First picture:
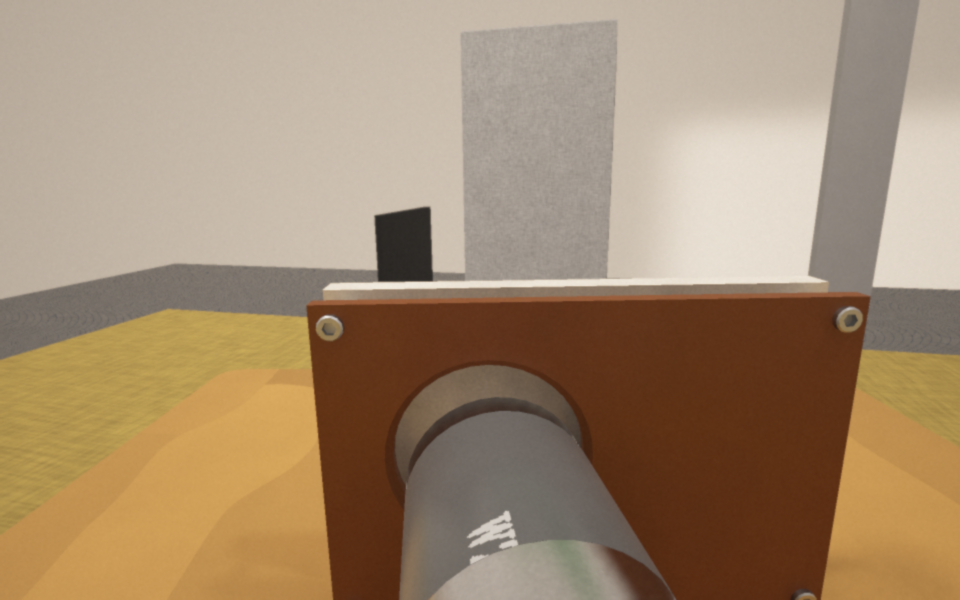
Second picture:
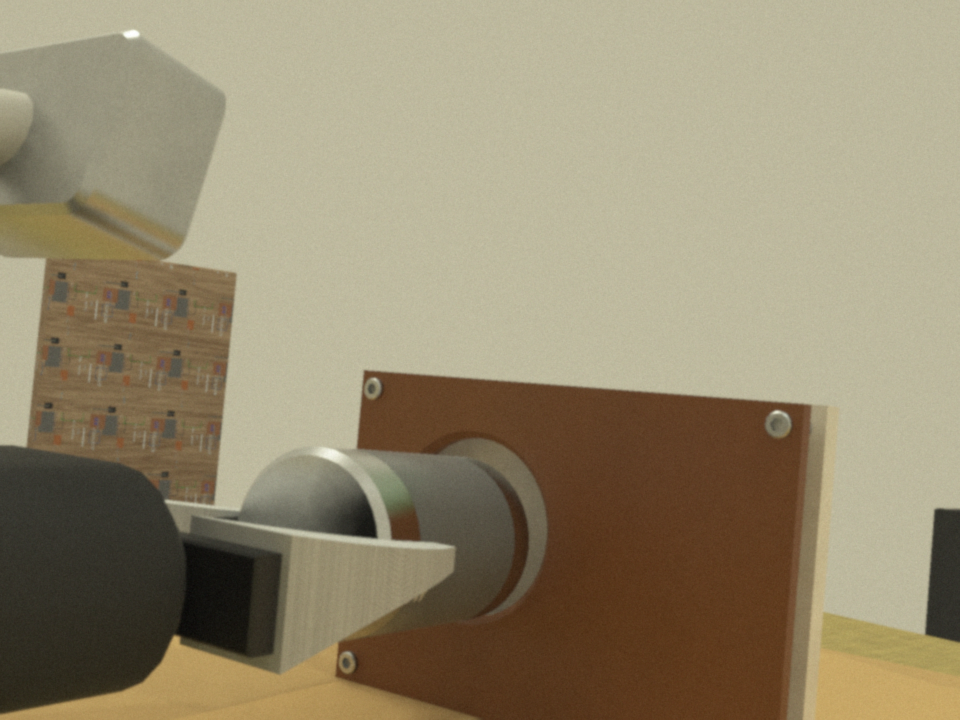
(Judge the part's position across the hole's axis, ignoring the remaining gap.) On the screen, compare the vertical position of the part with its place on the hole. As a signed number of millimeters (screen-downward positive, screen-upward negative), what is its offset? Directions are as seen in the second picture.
+2.9 mm

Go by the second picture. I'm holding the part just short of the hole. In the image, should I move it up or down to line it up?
up

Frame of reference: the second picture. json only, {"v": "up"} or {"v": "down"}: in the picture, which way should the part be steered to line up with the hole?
{"v": "up"}

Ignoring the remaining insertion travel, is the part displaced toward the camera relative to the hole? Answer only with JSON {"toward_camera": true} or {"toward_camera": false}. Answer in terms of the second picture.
{"toward_camera": true}

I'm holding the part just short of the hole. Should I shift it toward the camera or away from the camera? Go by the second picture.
I should shift it away from the camera.

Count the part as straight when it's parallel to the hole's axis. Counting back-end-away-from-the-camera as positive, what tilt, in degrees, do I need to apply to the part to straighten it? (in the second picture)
5 degrees

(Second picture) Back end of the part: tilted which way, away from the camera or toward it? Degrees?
Toward the camera, 5°

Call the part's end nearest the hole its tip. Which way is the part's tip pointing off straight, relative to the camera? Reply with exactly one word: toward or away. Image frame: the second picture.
away
